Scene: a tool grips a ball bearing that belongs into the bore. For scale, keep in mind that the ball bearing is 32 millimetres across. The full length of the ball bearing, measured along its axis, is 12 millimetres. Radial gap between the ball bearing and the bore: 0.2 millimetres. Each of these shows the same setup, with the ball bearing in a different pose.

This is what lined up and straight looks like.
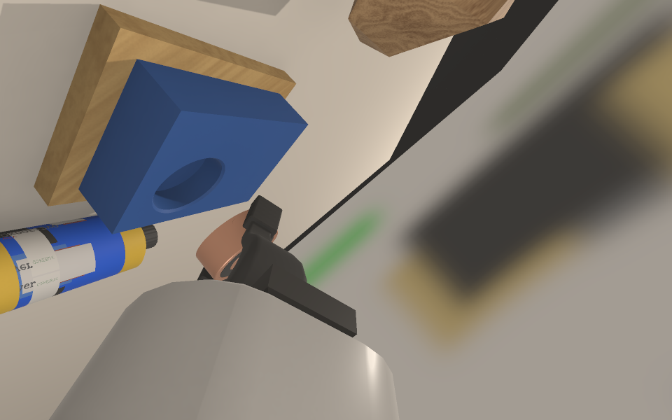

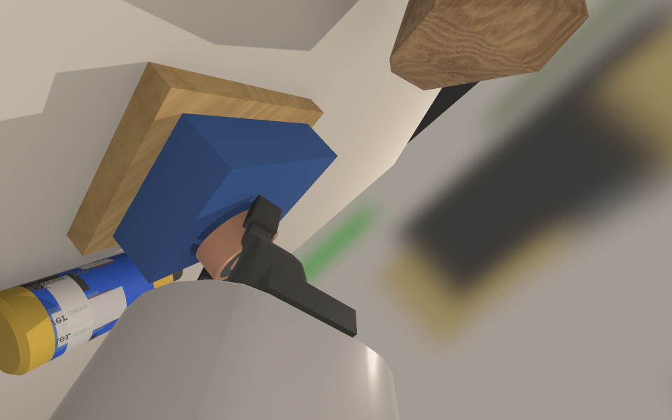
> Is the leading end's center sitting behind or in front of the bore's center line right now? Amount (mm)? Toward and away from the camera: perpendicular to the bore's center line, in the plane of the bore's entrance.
In front, 0.1 mm
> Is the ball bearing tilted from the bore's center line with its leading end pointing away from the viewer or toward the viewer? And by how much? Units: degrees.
Away, 1°
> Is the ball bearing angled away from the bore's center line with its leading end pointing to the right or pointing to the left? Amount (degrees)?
Right, 1°
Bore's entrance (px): (226, 229)
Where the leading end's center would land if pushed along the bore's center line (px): (226, 229)

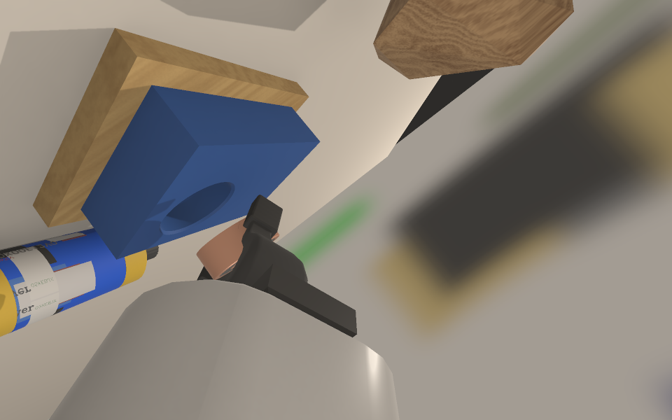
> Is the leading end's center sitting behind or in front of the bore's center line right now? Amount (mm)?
Behind, 1.4 mm
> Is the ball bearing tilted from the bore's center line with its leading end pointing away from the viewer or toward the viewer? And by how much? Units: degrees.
Toward, 5°
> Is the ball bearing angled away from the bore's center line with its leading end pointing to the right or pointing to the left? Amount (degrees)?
Right, 2°
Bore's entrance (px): (199, 208)
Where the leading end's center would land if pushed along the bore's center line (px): (209, 203)
